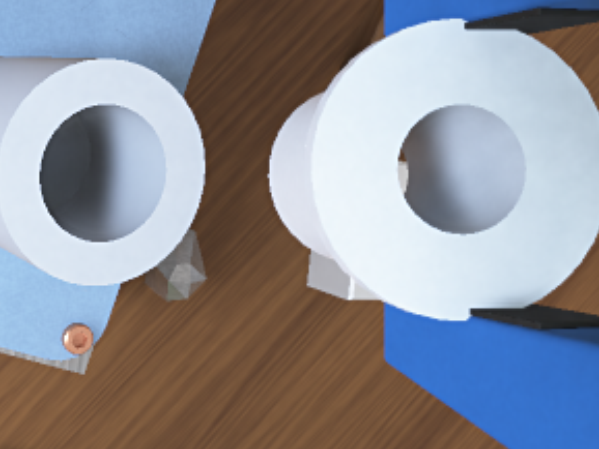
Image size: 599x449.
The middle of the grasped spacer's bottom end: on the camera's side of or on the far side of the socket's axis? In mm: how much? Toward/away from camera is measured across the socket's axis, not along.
11.1 mm to the far side
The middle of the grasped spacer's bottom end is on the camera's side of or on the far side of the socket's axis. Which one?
Far side
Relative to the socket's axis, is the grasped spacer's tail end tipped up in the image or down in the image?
Up
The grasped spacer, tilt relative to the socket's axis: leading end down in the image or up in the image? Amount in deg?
4° down
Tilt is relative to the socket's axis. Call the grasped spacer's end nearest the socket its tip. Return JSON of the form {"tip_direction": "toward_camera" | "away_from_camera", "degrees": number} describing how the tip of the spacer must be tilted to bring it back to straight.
{"tip_direction": "toward_camera", "degrees": 18}
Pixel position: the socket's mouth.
[104, 173]
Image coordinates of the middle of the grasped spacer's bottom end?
[357, 174]
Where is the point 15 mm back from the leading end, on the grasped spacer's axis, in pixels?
[419, 171]
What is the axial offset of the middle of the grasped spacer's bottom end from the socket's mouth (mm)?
37.9
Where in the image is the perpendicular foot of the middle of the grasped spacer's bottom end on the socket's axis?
[258, 215]
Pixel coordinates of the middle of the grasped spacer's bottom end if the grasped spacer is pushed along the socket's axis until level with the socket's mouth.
[182, 143]
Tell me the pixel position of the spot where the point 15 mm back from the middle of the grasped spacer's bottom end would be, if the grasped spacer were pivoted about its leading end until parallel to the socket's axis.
[461, 192]
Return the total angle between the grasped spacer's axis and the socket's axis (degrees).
19
